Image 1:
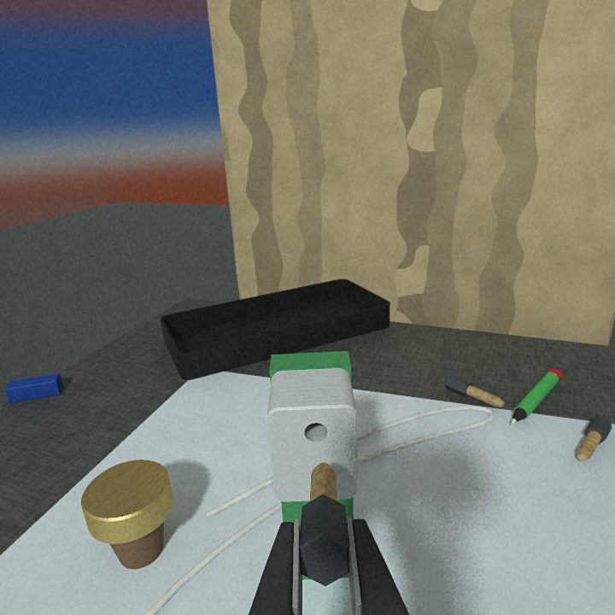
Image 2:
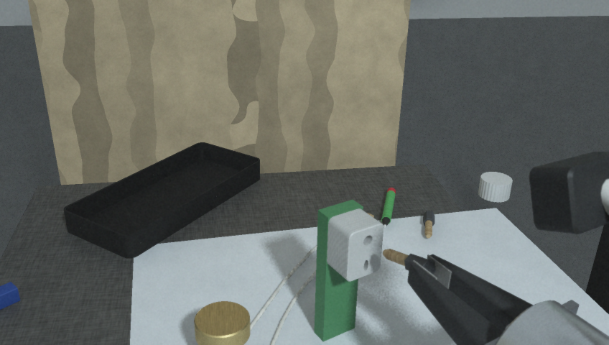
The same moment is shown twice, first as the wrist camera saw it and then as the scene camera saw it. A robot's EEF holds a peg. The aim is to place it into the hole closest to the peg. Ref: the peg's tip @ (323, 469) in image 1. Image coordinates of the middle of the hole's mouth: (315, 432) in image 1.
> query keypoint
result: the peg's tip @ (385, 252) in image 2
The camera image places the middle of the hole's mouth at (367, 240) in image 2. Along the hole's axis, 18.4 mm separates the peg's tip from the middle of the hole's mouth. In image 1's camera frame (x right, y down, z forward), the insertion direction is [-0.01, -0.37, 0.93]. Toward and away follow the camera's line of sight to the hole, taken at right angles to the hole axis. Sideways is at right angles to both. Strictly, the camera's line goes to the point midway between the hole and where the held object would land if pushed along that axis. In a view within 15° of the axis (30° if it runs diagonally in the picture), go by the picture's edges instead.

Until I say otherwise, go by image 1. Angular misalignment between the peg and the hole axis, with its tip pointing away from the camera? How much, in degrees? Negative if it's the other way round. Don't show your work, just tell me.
16.4
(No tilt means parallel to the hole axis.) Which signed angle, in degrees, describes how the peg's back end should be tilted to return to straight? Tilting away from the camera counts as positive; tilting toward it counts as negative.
+16.4°
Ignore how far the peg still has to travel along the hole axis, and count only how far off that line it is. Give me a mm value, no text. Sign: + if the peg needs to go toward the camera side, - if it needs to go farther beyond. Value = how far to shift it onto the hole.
1.4
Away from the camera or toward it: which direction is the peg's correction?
Toward the camera.
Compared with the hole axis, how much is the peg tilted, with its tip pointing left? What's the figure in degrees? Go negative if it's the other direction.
-1.5
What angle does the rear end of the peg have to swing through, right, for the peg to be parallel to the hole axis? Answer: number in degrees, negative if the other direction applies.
1.5
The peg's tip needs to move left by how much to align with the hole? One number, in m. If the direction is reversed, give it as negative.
0.0020
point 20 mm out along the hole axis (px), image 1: (317, 470)
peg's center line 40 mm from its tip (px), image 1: (324, 540)
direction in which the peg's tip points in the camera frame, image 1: [0.03, -0.10, 0.99]
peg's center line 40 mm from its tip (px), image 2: (421, 266)
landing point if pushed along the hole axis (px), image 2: (369, 241)
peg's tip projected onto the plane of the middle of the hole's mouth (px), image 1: (321, 435)
